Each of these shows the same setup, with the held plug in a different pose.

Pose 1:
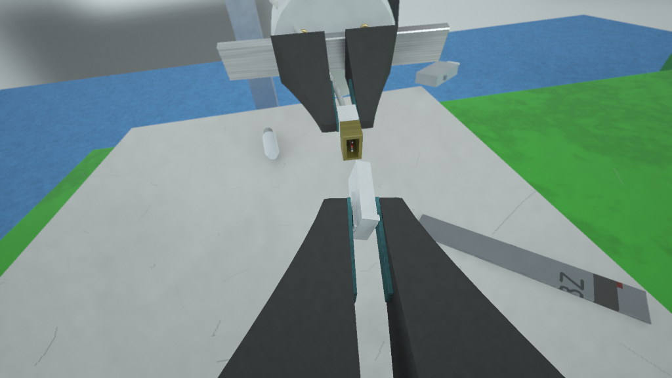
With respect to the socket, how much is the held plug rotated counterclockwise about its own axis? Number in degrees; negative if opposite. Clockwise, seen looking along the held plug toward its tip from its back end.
-16
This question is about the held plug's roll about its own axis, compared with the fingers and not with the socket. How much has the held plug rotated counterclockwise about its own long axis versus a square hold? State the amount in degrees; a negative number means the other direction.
-13
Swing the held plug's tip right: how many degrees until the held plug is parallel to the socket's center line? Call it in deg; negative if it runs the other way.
-5
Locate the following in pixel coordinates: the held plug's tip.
(358, 170)

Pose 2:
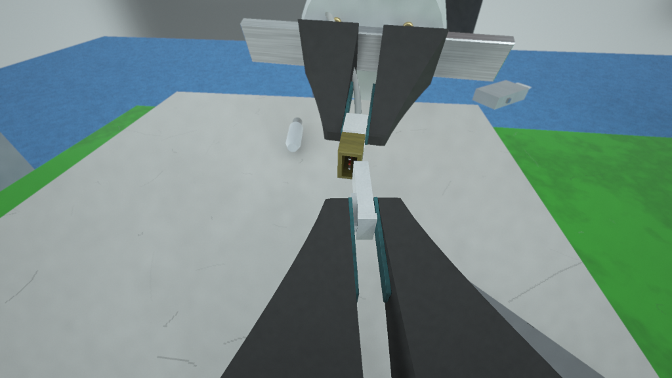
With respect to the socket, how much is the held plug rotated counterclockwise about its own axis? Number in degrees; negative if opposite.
0
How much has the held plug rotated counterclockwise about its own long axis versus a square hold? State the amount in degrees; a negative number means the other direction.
0
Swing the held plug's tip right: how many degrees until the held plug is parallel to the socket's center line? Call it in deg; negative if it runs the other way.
+11
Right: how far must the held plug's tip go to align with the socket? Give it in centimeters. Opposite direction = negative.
-0.41
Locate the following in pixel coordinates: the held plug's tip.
(359, 170)

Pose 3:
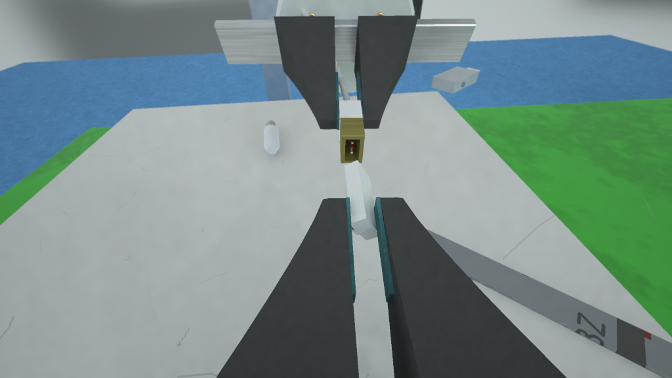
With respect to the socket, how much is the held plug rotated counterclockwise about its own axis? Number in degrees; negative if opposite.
+30
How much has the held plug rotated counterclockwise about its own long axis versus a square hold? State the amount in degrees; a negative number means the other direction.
+30
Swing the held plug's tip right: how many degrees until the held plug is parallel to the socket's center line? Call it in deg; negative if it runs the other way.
+2
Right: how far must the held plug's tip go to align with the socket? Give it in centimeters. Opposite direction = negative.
-0.12
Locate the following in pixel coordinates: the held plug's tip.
(357, 171)

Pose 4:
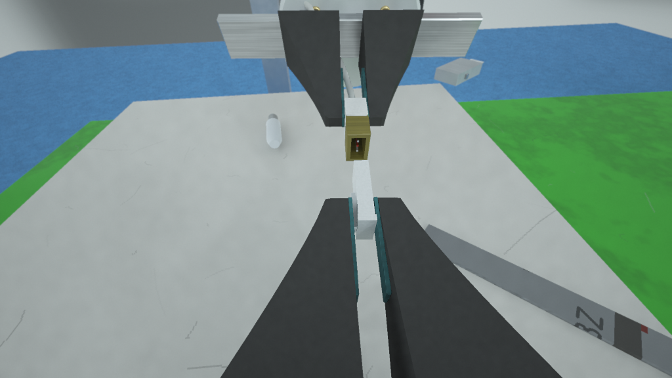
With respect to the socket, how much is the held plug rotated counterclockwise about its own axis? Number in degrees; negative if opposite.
0
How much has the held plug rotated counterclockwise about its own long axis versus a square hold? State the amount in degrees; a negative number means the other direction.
0
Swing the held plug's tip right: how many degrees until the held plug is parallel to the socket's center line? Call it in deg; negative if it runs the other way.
0
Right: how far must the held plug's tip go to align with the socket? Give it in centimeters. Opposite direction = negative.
0.00
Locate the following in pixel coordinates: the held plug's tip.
(359, 169)

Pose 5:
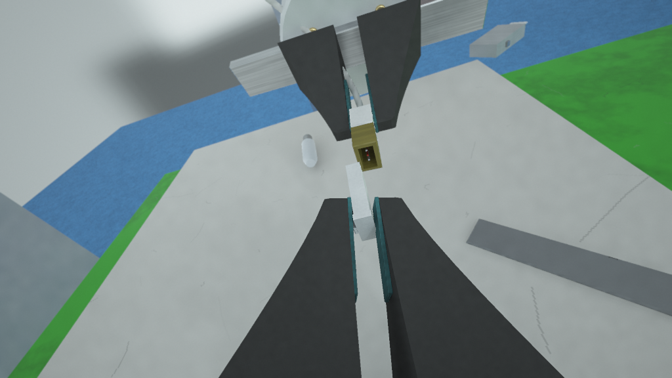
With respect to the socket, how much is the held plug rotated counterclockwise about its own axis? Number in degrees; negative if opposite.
0
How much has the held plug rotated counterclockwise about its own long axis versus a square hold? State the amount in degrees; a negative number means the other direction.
+17
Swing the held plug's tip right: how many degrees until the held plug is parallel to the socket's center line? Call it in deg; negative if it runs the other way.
+4
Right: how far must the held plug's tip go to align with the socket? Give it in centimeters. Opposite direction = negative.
+0.52
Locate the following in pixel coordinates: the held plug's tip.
(355, 173)

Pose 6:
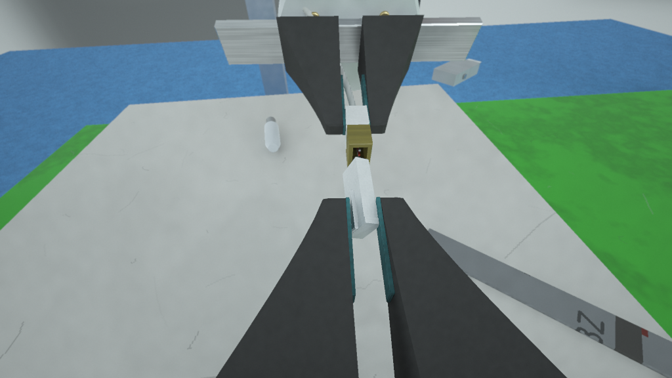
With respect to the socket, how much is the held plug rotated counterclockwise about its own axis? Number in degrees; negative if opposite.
-23
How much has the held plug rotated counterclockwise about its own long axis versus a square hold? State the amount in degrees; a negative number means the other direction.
-23
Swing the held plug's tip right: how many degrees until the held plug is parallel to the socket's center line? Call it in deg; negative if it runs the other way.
+1
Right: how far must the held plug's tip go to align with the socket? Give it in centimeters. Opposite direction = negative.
+0.20
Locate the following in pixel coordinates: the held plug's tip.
(355, 166)
